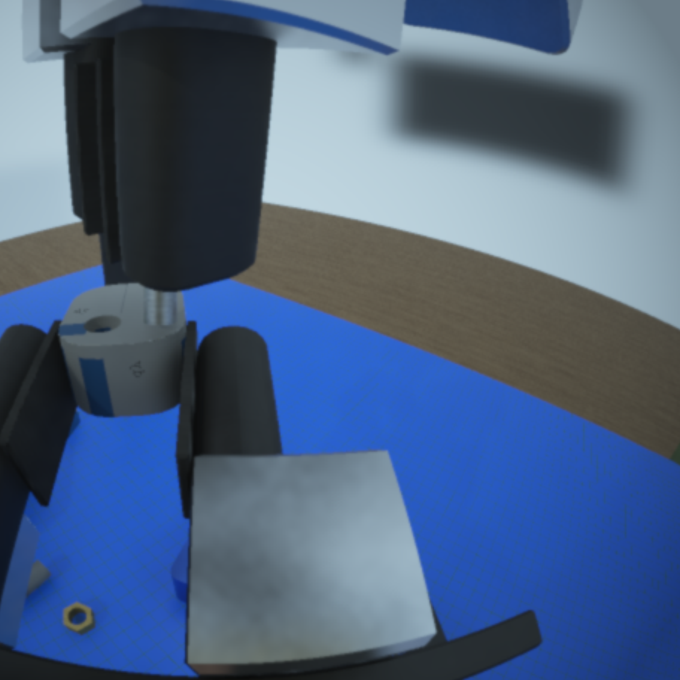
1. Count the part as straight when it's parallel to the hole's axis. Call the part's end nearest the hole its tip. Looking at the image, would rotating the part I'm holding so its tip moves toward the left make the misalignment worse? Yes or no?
Yes

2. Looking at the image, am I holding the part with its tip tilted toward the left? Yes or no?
Yes

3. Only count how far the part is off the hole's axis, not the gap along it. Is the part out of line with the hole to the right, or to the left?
right

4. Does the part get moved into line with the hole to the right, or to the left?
left

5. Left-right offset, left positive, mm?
-11 mm

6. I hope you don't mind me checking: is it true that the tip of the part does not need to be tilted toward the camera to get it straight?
Yes

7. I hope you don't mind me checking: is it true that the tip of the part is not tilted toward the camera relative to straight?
No

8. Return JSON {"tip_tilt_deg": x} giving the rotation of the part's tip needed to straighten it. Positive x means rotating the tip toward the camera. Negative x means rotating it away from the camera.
{"tip_tilt_deg": -15}

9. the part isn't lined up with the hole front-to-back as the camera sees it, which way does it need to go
back, away from the camera

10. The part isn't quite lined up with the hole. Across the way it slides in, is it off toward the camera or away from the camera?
toward

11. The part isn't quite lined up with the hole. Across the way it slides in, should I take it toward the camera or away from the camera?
away
